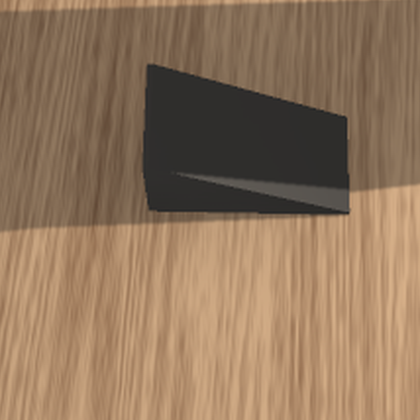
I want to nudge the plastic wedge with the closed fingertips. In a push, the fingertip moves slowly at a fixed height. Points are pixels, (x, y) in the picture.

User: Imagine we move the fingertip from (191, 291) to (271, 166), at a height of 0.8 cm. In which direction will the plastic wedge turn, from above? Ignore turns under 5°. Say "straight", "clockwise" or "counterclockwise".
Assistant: counterclockwise
